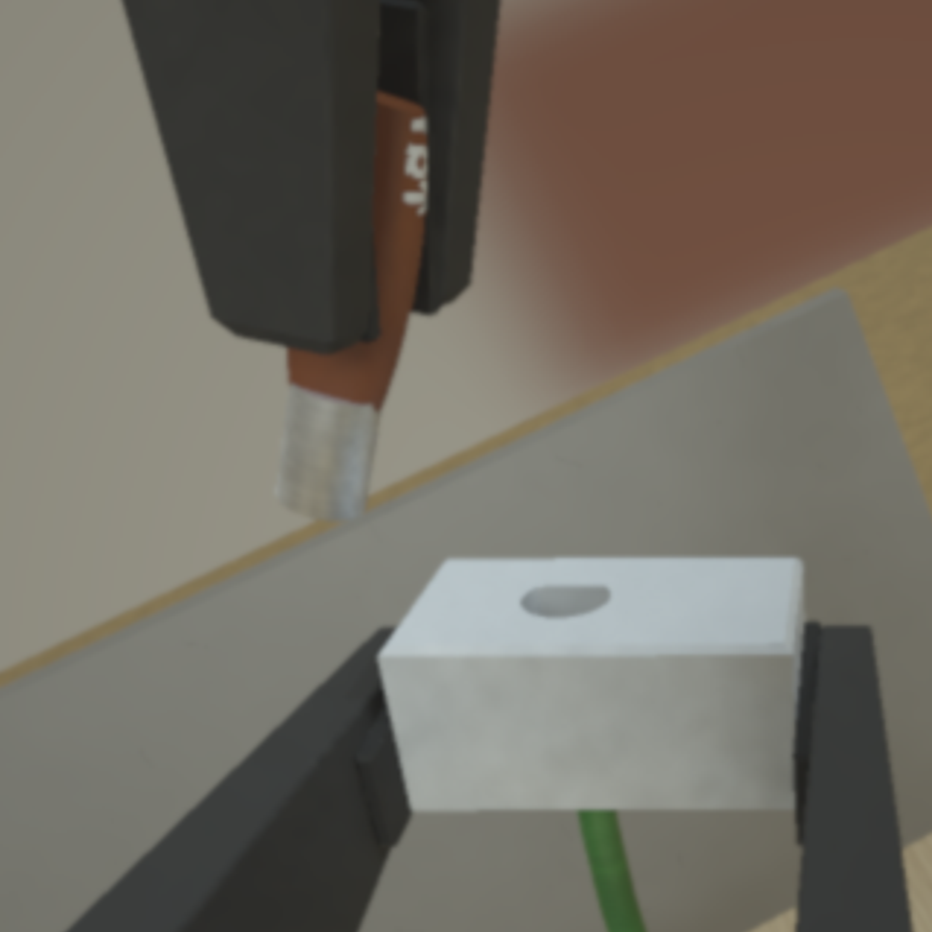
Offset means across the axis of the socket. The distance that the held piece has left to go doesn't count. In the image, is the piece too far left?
Yes
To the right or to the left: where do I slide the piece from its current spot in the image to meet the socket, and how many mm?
To the right, 21.3 mm
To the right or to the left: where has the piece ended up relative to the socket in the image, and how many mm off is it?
To the left, 21.3 mm
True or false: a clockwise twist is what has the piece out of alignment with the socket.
False
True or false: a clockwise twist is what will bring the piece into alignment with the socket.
True
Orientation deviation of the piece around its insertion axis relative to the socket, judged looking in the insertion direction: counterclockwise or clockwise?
counterclockwise
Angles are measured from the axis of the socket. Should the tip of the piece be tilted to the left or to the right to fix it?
The tip should be tilted to the right.
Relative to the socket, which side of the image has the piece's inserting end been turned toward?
Left
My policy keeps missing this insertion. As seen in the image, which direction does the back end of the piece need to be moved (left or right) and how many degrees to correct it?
Left, 18 degrees
